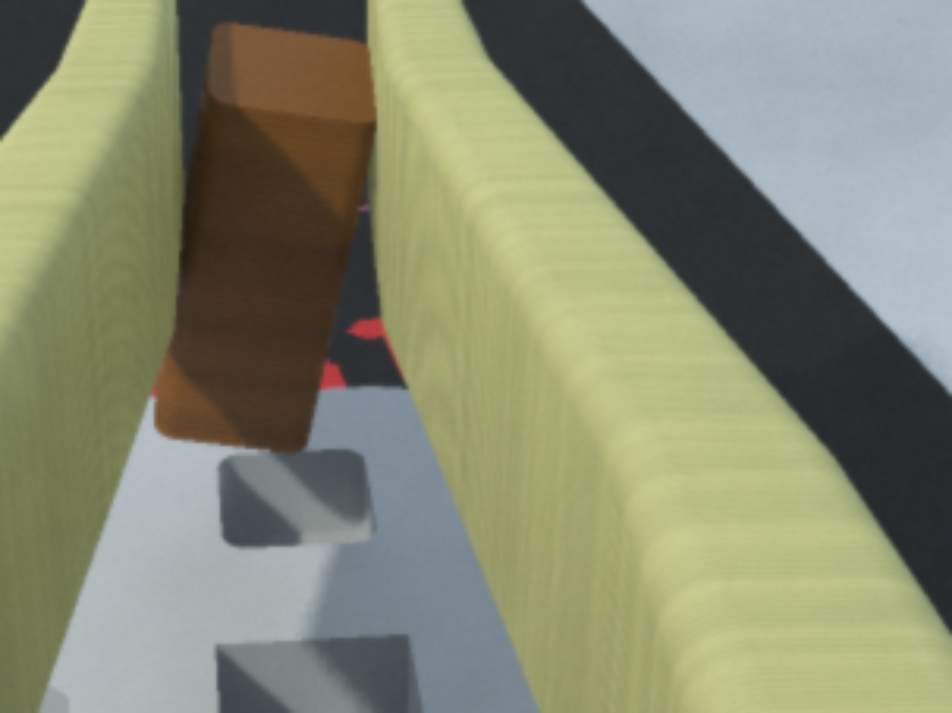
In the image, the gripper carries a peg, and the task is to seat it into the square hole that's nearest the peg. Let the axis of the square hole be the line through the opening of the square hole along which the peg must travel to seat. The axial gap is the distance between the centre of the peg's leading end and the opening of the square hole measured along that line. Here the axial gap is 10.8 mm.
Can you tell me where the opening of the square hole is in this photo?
(295,496)

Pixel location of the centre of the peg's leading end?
(231,396)

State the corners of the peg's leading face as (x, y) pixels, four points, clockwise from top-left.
(159,340), (306,359), (309,456), (152,436)

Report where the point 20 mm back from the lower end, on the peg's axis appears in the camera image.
(270,195)

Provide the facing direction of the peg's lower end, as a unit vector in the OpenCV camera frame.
[-0.16, 0.86, 0.48]

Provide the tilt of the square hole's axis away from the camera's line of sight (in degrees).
53

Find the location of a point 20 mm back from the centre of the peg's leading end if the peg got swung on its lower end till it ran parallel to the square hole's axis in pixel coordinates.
(225,183)

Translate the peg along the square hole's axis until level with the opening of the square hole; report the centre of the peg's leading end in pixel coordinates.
(235,502)

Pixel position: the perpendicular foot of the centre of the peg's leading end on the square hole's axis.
(293,391)

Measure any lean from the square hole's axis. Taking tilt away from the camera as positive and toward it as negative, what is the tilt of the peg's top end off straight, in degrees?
-4°

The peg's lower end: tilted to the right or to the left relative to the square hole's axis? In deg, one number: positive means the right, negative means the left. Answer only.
-10

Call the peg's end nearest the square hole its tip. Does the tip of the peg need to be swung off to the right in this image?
Yes.

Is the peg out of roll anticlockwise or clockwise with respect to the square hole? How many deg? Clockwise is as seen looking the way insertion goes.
3° clockwise

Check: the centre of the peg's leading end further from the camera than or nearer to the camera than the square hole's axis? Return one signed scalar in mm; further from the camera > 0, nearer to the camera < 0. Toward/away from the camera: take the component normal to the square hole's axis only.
-1

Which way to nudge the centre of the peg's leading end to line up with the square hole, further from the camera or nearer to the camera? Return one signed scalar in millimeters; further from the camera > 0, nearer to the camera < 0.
1

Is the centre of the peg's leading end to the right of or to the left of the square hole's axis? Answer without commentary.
Left
